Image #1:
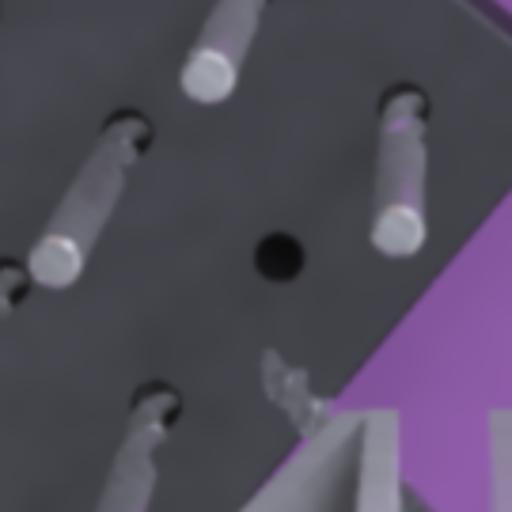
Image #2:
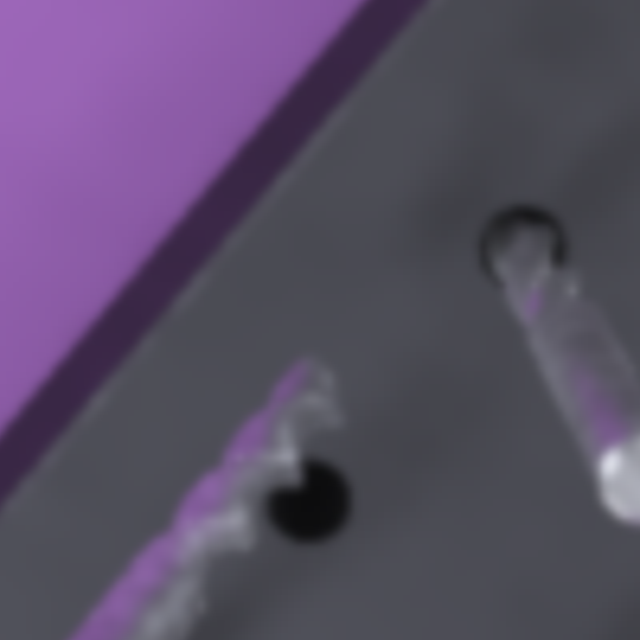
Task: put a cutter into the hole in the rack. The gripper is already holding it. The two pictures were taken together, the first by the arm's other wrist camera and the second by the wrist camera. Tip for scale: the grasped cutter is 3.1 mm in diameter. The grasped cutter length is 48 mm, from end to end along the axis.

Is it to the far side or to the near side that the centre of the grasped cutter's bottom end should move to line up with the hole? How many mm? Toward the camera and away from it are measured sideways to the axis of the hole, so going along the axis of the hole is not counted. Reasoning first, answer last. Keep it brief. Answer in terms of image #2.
Image #2: leading end at x=320, y=389, hole at x=308, y=501
Image #1: leading end at x=273, y=368, hole at x=279, y=257
Let g be the gap along the axis, d the offset away from image #2's camera, and s the offset to the right in image #2
s ≈ 1.7 mm
In image #2 it looks -4.4 mm out along the axis: 0.29 g + 0.96 d - 0.01 s = -4.4
In image #1 it looks 7.9 mm out along the axis: 0.27 g - 0.86 d + 0.44 s = 7.9
Solving: g = 6.1 mm, d = -6.4 mm
Answer: 6.4 mm to the far side
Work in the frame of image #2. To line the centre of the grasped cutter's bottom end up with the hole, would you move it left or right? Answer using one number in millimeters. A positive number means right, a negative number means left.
-1.7
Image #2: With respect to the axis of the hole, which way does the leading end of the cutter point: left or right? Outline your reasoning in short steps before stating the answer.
Leading end at x=320, y=389
30 mm back along its center line: x=135, y=630
If it were straight, that would be at x=380, y=608
The difference has a component of 243.7 px left
At about 27.63 px/mm, that's 243.7 / 27.63 = 8.8 mm
Its tail end leans asin(8.8 / 30) = 17° that way, so its leading end points right
Answer: right
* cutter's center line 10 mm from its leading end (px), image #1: x=306, y=405
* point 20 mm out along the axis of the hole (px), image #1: x=261, y=336
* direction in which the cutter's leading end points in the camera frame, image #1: [-0.25, -0.02, 0.97]
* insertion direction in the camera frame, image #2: [0.04, -0.07, 1.00]
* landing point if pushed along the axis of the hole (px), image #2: x=311, y=354
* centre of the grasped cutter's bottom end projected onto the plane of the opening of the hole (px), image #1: x=278, y=343
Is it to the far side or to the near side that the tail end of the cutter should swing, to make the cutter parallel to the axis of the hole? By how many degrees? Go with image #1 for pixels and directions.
6° to the far side
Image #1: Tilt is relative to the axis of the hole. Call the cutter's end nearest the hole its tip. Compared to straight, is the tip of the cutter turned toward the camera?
No
